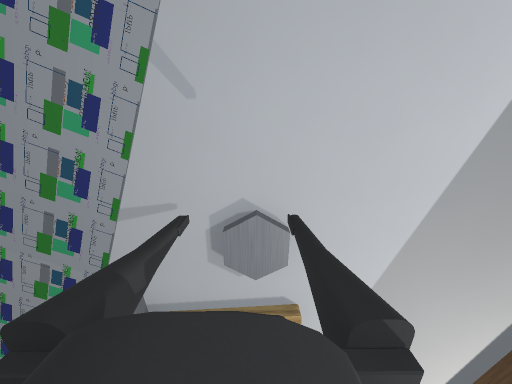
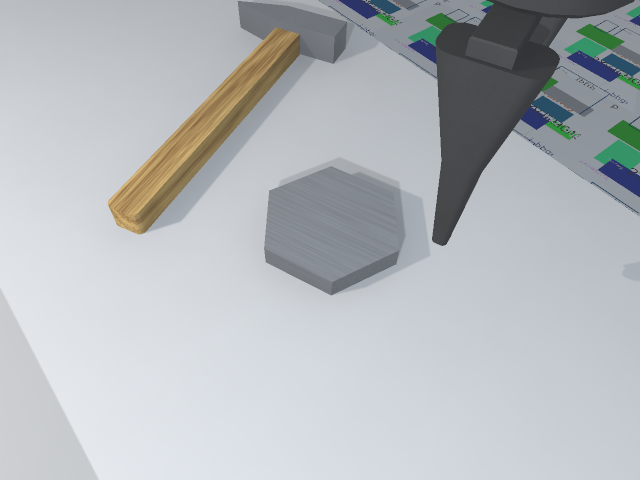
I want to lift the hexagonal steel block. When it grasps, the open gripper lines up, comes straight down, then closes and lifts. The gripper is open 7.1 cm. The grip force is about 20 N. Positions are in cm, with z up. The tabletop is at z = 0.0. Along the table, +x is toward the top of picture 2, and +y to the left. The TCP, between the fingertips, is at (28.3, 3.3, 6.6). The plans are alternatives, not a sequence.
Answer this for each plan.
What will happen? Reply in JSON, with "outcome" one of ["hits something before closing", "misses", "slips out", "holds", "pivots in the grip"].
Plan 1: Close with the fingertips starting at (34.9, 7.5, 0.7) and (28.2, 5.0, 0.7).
{"outcome": "slips out"}
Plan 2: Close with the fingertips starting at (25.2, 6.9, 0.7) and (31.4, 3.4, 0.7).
{"outcome": "misses"}
